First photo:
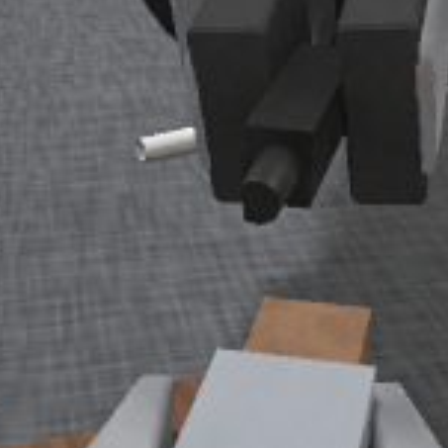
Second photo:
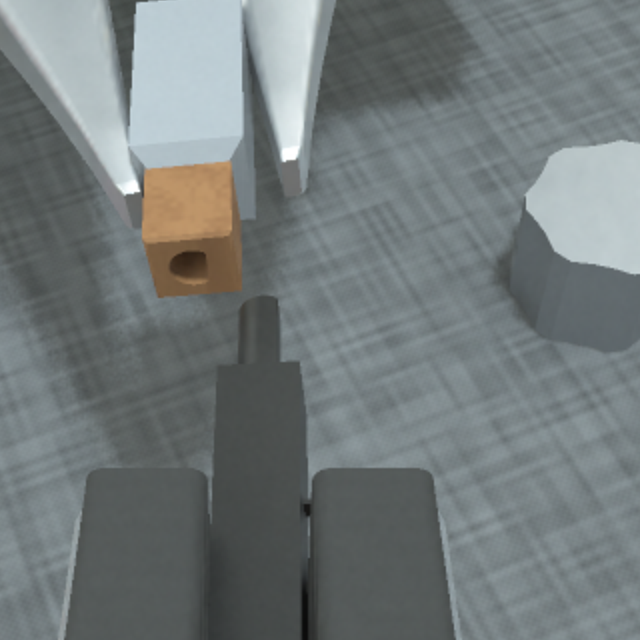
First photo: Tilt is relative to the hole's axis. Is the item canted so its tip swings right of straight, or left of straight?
Left
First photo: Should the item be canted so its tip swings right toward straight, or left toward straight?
Right
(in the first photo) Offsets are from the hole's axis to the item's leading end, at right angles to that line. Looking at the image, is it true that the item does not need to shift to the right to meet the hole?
No
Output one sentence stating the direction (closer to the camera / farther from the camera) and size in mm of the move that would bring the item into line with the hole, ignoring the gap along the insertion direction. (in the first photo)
Move it 5 mm farther from the camera.
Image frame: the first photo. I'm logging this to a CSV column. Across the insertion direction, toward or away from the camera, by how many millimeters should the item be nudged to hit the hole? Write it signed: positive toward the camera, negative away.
-5
